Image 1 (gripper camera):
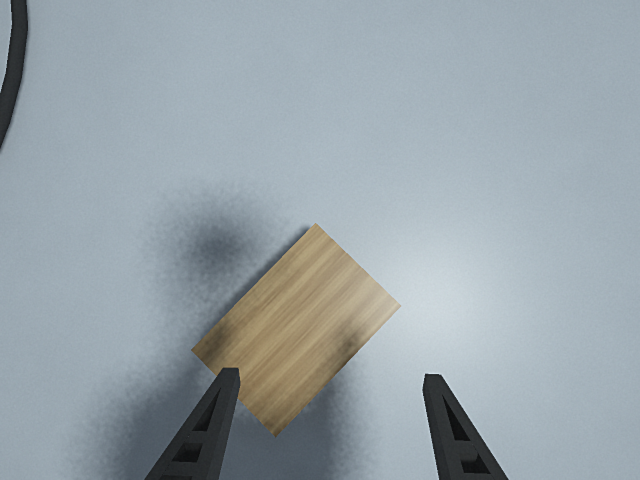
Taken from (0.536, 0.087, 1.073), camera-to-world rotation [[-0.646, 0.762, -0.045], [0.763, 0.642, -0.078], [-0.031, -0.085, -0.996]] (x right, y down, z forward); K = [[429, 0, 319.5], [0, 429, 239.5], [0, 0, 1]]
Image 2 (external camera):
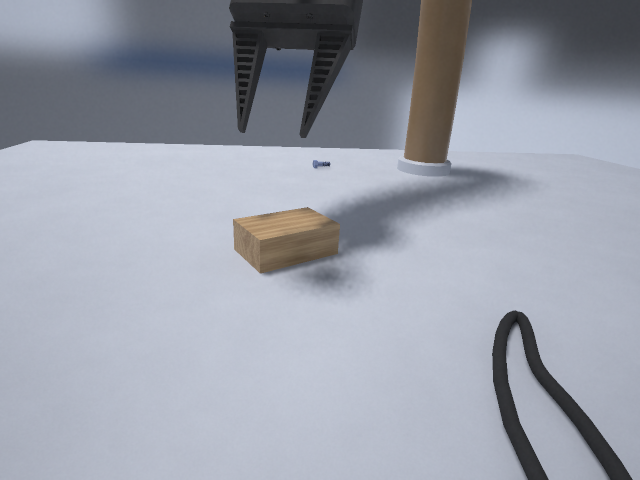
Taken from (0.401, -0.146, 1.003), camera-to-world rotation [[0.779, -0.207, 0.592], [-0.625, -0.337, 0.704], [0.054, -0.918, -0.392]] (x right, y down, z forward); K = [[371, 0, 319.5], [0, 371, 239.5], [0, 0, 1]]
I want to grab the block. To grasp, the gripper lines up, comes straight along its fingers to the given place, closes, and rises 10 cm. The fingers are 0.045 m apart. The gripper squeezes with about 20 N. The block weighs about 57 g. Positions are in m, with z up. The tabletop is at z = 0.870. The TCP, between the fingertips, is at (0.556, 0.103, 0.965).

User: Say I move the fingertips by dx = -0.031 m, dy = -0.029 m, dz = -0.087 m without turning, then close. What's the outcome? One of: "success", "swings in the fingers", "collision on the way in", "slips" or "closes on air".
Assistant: collision on the way in

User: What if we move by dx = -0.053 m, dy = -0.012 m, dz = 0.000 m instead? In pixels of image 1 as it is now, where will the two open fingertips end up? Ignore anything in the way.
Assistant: (338, 182) and (517, 185)

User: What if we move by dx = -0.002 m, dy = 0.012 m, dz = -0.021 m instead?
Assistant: (289, 382) and (444, 387)

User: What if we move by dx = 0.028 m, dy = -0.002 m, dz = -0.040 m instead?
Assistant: (208, 408) and (341, 413)

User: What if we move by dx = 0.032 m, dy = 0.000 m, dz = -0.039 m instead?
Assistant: (203, 422) and (338, 426)

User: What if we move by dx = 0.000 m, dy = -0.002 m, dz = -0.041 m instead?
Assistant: (260, 343) and (392, 347)

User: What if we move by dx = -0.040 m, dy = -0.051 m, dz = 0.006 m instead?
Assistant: (185, 114) and (369, 116)

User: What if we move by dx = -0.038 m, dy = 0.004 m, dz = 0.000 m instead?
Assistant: (352, 267) and (535, 272)

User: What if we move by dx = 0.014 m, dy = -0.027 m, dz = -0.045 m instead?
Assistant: (185, 326) and (311, 329)
